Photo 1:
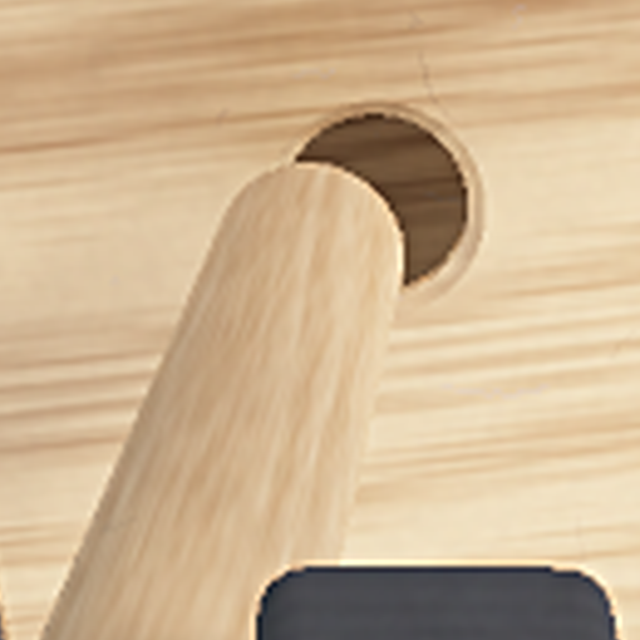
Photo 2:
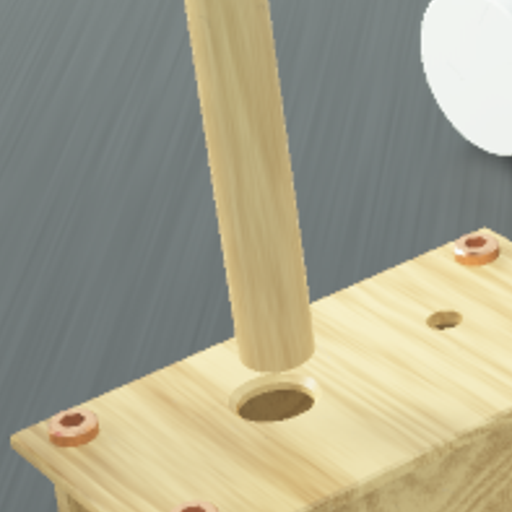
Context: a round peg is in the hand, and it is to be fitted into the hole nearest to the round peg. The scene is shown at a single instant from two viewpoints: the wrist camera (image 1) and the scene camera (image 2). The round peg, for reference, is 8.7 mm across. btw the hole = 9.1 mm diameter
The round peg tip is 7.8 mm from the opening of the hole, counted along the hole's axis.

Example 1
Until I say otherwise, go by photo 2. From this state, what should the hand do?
Tilt the round peg's back end 5° to the far side, pivoting on its leading end. Shift the round peg 1 mm left and 3 mm to the far side. Then push it straight in.
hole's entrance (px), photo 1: (375, 211)
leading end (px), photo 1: (309, 256)
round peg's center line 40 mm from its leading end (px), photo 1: (207, 575)
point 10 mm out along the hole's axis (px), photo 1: (377, 277)
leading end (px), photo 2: (277, 350)
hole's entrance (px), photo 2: (274, 397)
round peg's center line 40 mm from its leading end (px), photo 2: (232, 43)
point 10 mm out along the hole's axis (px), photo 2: (264, 321)
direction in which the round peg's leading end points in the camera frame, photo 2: [0.08, 0.89, 0.45]
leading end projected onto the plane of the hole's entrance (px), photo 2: (285, 409)
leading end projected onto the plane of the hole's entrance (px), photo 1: (310, 206)
